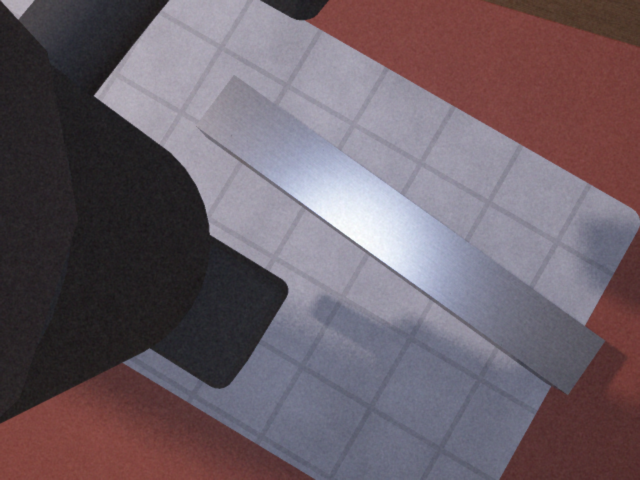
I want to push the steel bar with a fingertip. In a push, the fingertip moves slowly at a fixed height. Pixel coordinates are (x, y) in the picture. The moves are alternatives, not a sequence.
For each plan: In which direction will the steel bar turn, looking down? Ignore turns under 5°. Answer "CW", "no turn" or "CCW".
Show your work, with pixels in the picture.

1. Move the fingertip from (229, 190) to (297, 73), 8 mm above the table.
Center of mass: (394, 233)
Looking along the push, its line passes 99 mm left of the center of mass.
Pushing on the left turns it clockwise.
Answer: CW

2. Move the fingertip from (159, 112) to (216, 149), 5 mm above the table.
Center of mass: (394, 233)
Looking along the push, its line passes 15 mm right of the center of mass.
The fingertip meets that side 47° from head-on, so it slides along it, and the force ends up near the center of mass.
Answer: no turn

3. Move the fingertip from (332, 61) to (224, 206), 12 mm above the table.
Center of mass: (394, 233)
Looking along the push, its line passes 91 mm right of the center of mass.
Pushing on the right turns it counterclockwise.
Answer: CCW
